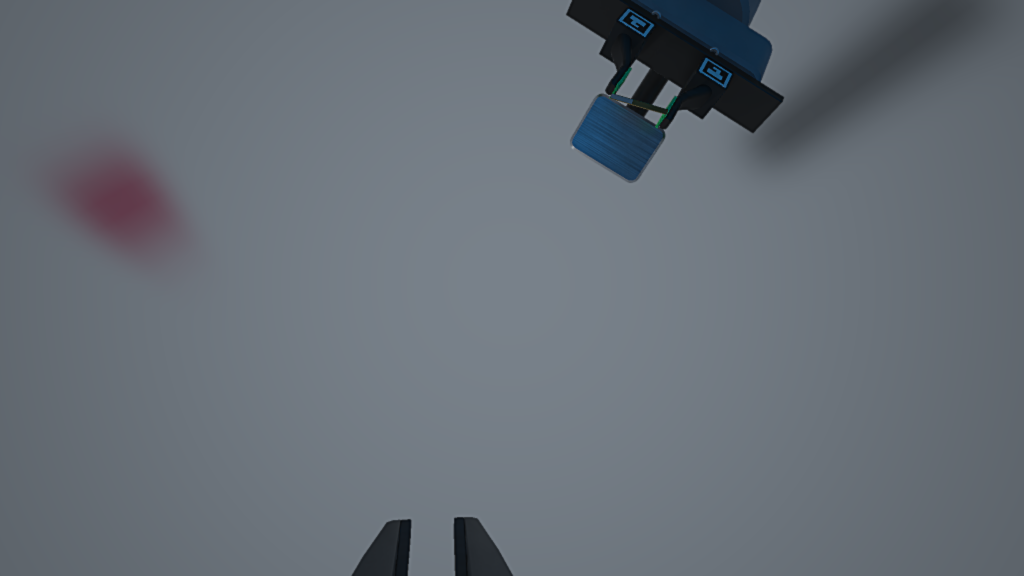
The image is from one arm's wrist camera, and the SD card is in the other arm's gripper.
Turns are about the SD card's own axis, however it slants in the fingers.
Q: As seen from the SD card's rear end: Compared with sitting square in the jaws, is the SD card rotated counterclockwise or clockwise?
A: Clockwise

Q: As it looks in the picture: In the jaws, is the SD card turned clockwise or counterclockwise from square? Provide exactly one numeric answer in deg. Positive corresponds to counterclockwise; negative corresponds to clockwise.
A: 15
